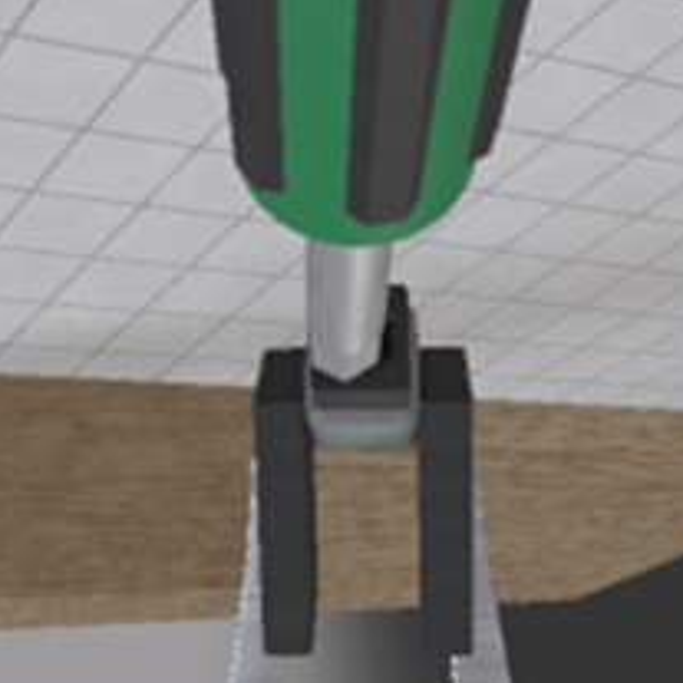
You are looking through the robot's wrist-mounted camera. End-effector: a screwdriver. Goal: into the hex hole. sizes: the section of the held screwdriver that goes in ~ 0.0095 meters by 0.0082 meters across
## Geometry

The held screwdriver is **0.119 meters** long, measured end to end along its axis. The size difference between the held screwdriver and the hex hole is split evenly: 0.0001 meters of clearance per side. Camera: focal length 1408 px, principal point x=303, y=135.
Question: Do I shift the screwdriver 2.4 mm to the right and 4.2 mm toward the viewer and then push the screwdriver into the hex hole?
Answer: No. That move goes the wrong way. Swing the screwdriver's tail end 4 degrees to the left and 4 degrees toward the viewer, pivoting on its tip. Roll it 3 degrees clockwise, as seen from its tail end. Shift the screwdriver 2.4 mm to the right and 4.2 mm away from the viewer. Then push it straight in.

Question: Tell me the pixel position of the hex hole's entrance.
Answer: x=360, y=336

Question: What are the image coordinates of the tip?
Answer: x=343, y=346

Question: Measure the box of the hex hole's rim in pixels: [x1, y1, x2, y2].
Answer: [328, 303, 391, 369]

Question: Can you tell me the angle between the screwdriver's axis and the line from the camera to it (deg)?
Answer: 20 degrees

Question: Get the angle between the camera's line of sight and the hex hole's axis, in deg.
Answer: 16 degrees

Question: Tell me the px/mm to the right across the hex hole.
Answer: 7.3

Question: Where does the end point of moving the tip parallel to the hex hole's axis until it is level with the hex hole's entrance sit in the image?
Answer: x=345, y=368

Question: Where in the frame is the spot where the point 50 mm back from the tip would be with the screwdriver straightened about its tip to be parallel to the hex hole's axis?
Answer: x=325, y=207

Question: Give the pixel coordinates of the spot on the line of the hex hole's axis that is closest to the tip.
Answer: x=358, y=313
